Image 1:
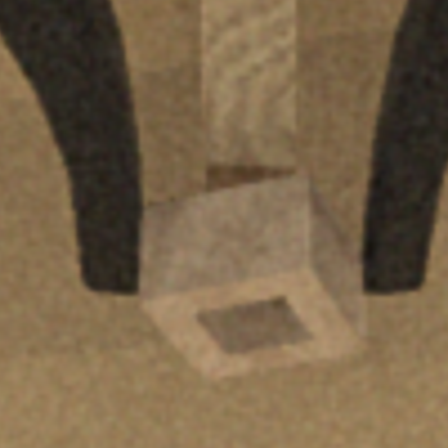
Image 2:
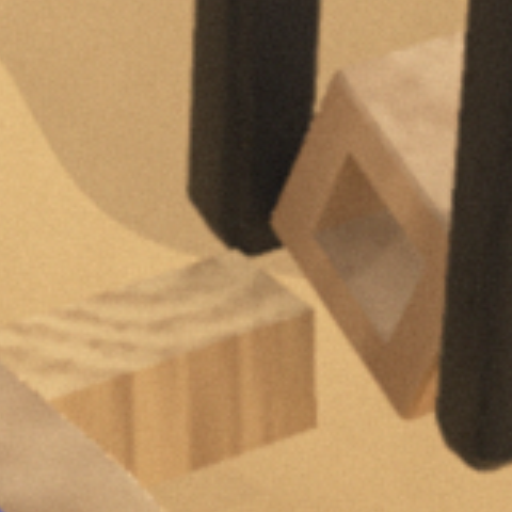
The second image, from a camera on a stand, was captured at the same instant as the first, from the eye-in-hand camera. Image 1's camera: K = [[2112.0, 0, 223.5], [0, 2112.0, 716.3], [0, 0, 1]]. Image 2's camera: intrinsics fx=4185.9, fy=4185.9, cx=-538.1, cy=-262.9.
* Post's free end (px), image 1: (247, 189)
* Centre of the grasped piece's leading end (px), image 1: (254, 231)
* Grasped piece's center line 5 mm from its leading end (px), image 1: (254, 286)
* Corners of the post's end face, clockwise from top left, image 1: (208, 163), (296, 168), (285, 215), (200, 210)
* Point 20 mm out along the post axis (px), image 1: (248, 407)
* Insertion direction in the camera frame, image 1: [0.00, -0.95, 0.30]
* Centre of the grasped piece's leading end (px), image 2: (367, 248)
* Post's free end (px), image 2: (275, 337)
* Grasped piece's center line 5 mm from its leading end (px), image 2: (445, 222)
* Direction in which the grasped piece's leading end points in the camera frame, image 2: [-0.91, 0.24, -0.35]
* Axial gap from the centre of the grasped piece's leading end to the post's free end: 6 mm
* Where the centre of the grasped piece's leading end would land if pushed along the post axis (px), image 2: (273, 280)
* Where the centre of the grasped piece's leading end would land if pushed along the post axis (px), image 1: (253, 166)

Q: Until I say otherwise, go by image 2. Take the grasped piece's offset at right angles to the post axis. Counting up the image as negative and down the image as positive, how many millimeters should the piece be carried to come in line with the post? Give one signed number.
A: +3 mm

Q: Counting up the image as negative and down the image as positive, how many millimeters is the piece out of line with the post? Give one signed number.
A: -3 mm

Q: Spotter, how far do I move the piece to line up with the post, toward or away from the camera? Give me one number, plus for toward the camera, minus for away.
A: -2 mm

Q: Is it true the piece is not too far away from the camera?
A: Yes

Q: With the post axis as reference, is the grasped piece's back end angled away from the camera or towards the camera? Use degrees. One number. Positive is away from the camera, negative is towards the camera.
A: 0

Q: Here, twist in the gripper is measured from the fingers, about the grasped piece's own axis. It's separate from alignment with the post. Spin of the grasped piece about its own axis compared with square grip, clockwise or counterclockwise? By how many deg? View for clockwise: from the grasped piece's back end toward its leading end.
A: Counterclockwise, 22°

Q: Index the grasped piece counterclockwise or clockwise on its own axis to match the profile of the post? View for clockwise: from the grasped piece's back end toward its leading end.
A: Clockwise

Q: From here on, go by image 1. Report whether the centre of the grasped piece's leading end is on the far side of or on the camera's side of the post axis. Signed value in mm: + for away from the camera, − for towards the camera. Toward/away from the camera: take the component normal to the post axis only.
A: -3
